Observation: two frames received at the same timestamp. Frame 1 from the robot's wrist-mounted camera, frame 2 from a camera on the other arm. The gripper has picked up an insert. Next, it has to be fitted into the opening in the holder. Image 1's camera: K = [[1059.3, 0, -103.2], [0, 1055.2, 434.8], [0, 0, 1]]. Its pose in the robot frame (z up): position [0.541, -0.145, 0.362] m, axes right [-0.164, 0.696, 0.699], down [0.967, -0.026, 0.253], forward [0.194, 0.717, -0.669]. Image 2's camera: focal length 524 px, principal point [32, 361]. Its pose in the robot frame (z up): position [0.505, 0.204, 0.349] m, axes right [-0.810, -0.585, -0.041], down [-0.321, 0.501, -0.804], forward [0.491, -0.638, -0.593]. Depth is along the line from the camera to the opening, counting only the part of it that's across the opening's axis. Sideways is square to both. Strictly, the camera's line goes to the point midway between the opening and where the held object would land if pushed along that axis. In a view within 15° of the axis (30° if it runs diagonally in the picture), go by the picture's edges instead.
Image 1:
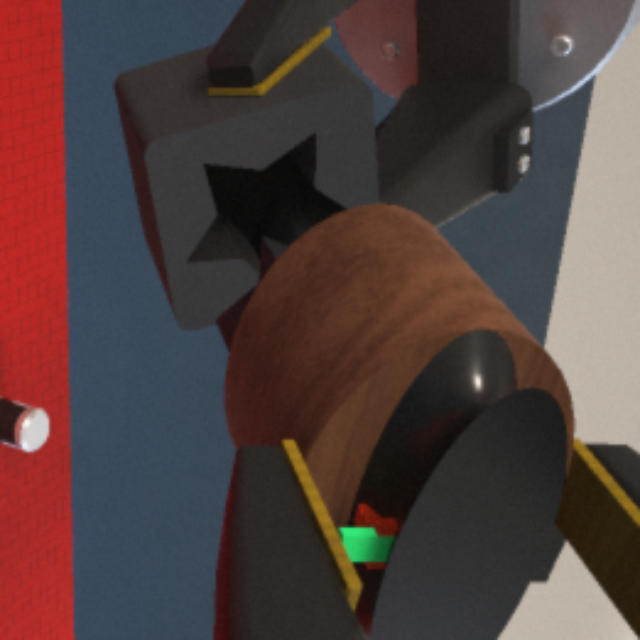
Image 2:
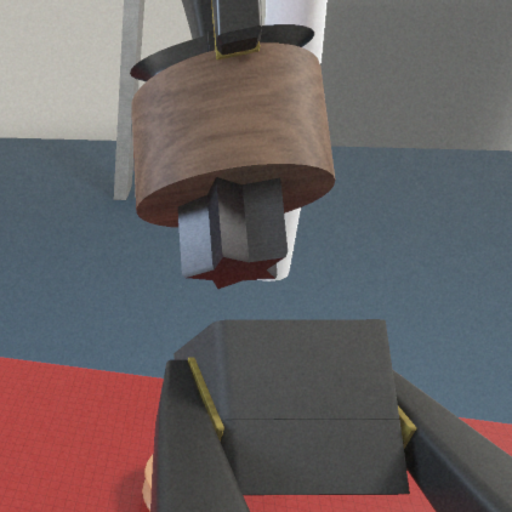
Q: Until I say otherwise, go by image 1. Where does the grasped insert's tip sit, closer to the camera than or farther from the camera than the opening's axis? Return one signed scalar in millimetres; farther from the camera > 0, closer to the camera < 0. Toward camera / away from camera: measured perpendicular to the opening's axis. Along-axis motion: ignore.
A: +6.5

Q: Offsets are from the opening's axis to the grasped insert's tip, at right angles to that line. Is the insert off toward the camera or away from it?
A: away

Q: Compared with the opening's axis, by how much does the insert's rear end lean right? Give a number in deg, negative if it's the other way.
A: 0

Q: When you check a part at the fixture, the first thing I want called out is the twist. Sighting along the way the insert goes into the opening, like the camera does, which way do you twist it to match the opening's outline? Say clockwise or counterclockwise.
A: counterclockwise

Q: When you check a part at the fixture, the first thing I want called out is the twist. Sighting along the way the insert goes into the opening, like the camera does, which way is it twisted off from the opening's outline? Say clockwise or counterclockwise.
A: clockwise
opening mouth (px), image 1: [267, 215]
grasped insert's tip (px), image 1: [298, 294]
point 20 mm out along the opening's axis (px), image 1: [295, 260]
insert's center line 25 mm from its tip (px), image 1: [339, 364]
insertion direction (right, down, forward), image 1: [0.03, -0.59, 0.81]
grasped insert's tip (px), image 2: [236, 272]
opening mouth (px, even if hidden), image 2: [266, 339]
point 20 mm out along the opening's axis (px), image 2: [260, 275]
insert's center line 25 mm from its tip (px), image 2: [230, 197]
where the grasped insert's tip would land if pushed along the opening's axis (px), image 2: [242, 340]
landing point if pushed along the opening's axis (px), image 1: [269, 246]
